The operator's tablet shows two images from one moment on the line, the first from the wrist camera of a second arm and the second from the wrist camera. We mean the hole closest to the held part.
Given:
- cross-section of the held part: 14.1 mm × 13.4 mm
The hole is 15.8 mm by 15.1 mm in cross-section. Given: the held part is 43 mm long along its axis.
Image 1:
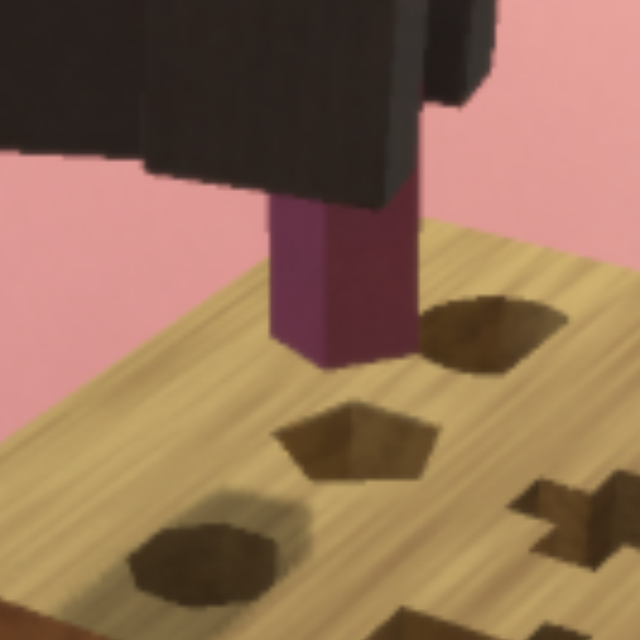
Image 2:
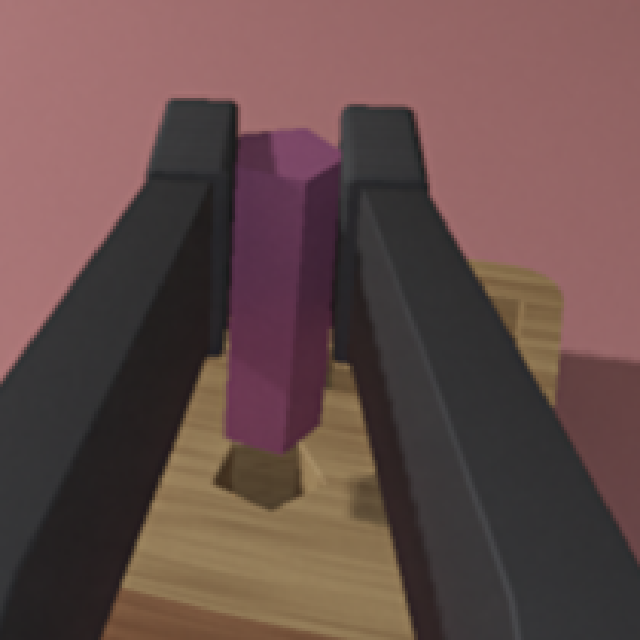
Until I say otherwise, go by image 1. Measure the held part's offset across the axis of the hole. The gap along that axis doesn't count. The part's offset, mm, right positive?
-1 mm

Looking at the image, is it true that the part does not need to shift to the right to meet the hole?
No

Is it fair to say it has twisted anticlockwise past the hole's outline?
Yes

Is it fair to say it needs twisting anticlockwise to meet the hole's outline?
No

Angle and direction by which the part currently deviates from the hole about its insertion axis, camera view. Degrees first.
13° counterclockwise

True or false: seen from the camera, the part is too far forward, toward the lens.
False

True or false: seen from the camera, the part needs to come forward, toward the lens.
True
